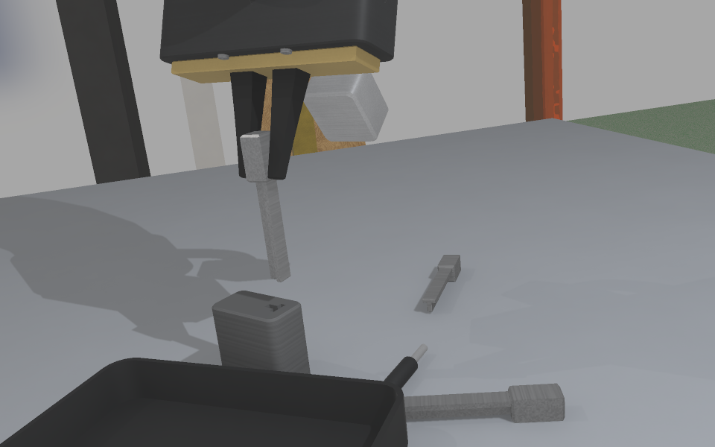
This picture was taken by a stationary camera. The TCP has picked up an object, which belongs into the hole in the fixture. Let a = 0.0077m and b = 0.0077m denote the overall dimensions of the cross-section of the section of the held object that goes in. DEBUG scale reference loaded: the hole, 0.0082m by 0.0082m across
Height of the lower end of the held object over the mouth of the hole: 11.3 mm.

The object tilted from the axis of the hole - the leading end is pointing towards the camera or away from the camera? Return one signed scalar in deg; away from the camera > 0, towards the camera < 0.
0
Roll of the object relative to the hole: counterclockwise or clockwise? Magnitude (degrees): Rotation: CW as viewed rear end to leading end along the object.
Can't tell exactly from this view: probably between 14° clockwise and 14° counterclockwise. A closer look or another angle would help.
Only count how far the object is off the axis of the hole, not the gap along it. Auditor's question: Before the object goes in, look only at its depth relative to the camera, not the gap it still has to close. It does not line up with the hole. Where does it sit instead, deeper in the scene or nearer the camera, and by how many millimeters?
Deeper in the scene, 5.1 mm
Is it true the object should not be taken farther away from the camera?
Yes
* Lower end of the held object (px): (279, 278)
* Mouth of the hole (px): (273, 306)
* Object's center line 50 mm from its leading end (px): (263, 174)
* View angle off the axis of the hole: 67°
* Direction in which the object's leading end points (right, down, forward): [0.11, 0.95, 0.29]
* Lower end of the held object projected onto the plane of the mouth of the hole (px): (282, 301)
